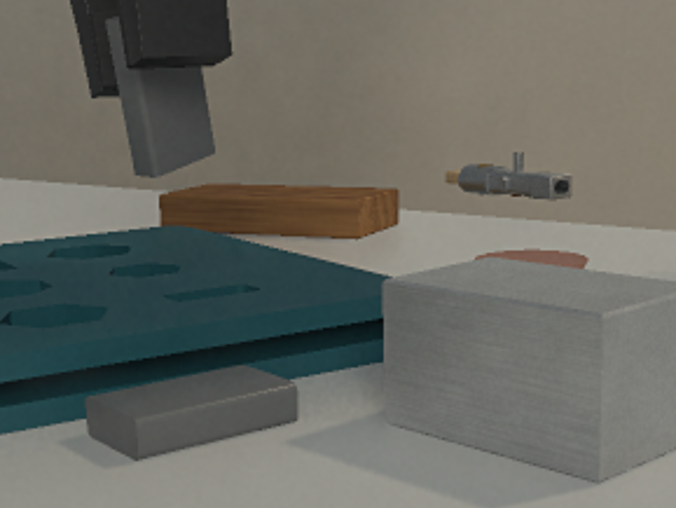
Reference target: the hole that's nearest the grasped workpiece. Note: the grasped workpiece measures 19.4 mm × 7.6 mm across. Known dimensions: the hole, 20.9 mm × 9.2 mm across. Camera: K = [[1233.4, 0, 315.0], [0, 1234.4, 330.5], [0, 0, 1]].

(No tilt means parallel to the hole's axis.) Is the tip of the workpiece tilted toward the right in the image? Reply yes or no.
yes
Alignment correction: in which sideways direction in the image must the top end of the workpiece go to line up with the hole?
Right
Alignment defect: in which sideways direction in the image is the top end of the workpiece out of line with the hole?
Left
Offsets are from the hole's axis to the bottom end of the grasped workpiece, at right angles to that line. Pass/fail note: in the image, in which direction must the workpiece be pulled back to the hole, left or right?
Right
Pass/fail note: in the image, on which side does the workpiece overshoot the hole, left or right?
Left
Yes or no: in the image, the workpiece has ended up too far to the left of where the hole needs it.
Yes
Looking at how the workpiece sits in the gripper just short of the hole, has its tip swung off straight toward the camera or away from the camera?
Its tip has swung 10° away from the camera.
